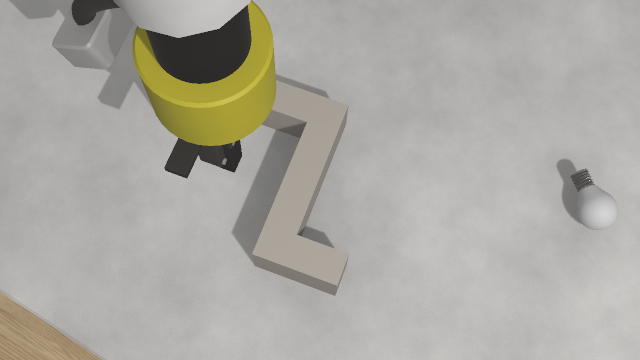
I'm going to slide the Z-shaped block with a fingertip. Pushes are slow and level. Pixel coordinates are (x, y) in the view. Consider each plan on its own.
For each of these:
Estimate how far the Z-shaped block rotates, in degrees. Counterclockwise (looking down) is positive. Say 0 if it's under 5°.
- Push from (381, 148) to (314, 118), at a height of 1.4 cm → 18
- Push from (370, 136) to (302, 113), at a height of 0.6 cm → 24
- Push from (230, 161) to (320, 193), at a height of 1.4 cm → 0
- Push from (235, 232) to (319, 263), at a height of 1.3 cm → 31
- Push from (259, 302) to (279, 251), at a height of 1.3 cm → 0
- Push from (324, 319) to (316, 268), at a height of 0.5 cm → 0
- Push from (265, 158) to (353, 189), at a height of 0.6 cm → -29
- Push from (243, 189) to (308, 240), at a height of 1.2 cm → 23
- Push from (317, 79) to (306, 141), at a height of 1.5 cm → 0
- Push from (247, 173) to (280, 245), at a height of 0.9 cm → 12
